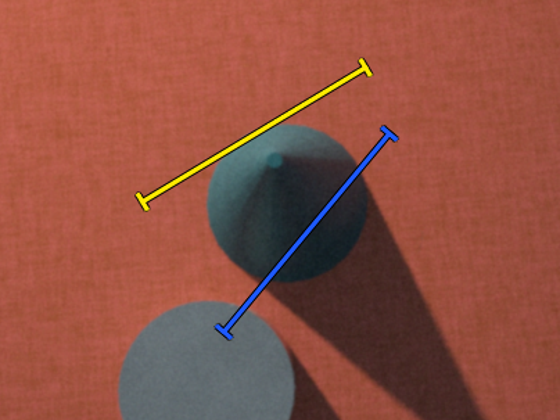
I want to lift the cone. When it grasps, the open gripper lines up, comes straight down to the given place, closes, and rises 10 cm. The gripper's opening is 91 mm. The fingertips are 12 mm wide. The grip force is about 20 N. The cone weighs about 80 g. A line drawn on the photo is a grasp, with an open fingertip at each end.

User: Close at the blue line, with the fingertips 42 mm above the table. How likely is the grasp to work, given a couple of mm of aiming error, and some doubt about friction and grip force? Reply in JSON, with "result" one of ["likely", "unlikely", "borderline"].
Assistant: {"result": "unlikely"}
